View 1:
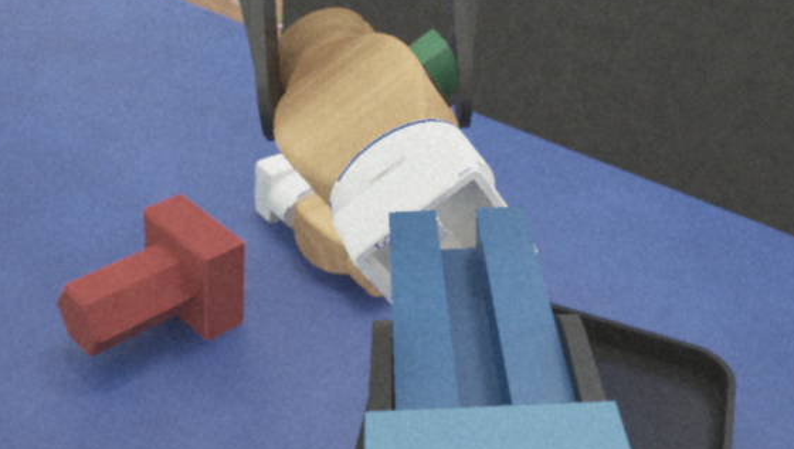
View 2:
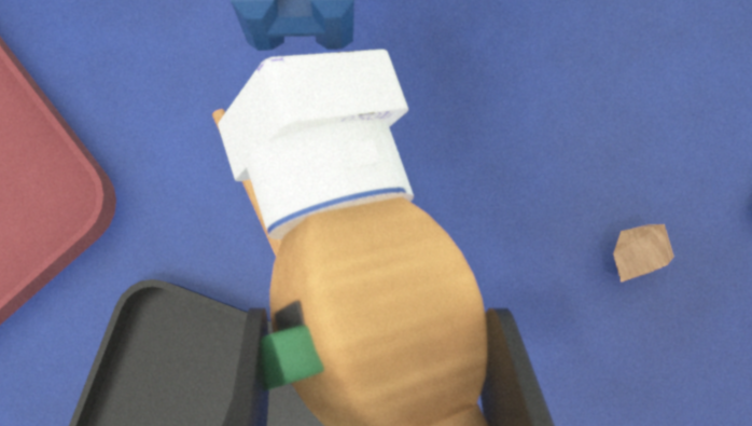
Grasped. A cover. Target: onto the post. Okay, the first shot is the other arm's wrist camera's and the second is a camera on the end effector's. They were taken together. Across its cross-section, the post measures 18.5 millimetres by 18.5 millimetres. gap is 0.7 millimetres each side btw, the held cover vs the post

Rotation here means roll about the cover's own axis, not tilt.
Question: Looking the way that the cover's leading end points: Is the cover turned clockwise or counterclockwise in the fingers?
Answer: clockwise
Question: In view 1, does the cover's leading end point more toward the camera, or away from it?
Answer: toward
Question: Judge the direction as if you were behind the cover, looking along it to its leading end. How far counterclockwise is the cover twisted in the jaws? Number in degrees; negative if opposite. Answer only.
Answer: -28
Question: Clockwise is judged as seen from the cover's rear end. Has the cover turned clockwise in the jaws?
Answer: yes
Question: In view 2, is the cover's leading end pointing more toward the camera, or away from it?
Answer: away
